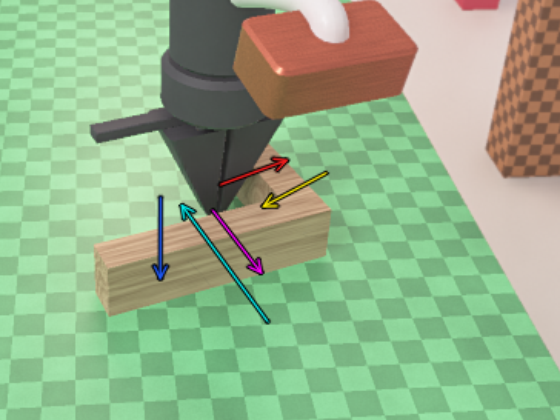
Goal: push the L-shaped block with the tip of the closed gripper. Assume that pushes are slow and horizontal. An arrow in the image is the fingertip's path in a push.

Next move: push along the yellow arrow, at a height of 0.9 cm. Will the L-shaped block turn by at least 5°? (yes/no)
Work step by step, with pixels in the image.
The push goes from [326, 172] to [263, 206].
In the image, it goes mostly left.
The center of mass is at [232, 214]. Projected to the push's height, it's at [232, 222].
The push's line passes through the center of mass.
Pushing left, through the center of mass, slides it with almost no turn.
Answer: no
